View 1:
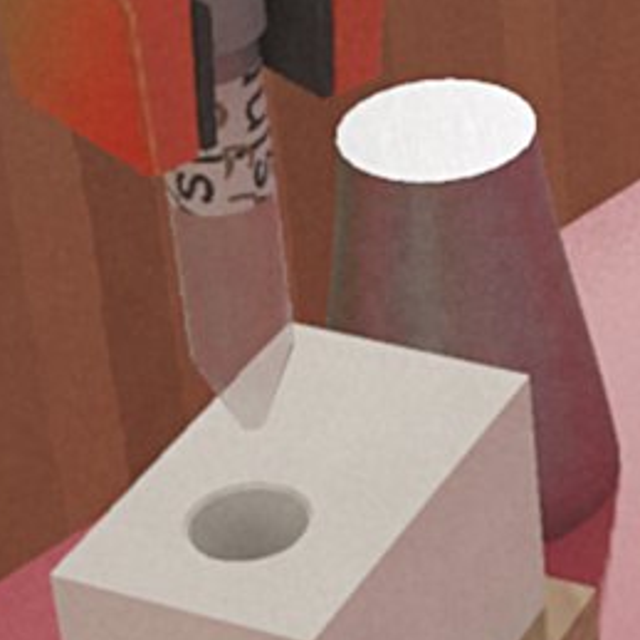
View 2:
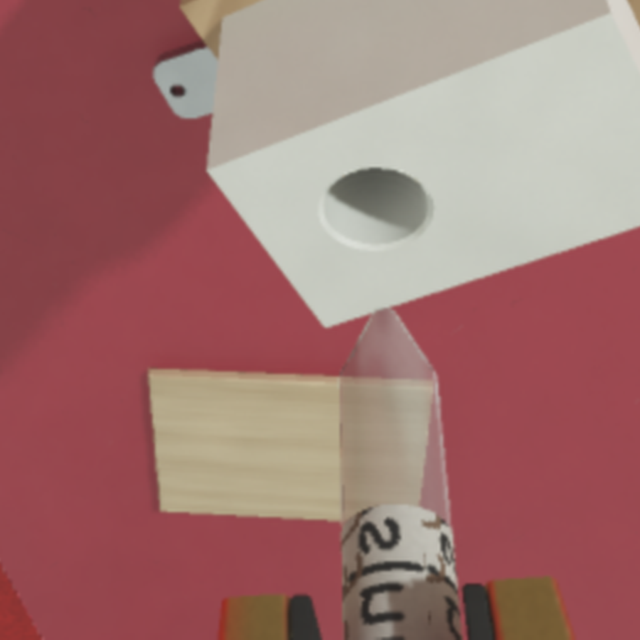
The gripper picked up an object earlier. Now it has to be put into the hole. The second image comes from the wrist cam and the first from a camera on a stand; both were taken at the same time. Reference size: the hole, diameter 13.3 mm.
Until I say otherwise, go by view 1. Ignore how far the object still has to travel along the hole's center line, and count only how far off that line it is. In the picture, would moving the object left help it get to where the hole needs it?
Yes
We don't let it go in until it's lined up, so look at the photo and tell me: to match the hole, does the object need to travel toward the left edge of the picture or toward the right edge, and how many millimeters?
Toward the left edge, 2 mm
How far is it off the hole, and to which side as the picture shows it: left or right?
2 mm to the right
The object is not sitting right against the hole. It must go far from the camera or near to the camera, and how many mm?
Far from the camera, by 3 mm.
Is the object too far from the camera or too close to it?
Too close to the camera, by 3 mm.
